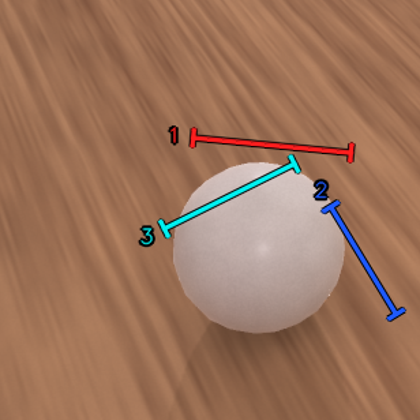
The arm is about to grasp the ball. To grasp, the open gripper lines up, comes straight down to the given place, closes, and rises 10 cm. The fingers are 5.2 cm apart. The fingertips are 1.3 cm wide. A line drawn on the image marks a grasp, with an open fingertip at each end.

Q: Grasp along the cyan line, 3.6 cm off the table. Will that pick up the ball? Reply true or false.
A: false
